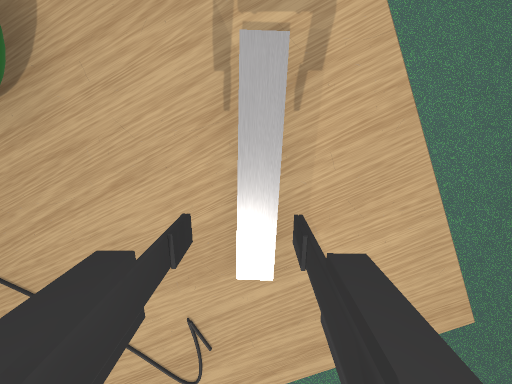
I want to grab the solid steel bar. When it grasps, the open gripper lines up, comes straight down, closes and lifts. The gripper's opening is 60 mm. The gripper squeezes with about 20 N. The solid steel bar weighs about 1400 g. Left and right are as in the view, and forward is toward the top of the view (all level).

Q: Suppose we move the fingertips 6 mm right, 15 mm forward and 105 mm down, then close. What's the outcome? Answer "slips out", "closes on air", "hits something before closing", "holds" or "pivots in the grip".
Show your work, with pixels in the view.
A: Open fingertips: [227, 172] and [284, 172]
Their height above the table: 9 mm
Way in: clear.
The fingers overlap it by 8 mm from their tips.
Width at the pads: 43 mm
Once gripped, the pads press on it head-on.
Weight: about 1400 g
Center of mass: [258, 172], 1 mm horizontally from the middle of where it's gripped
The pads can hold that.
Answer: holds

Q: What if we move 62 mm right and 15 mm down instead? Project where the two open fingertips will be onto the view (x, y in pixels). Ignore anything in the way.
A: [292, 218] and [384, 219]

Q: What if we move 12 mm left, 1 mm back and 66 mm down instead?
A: [201, 197] and [268, 197]
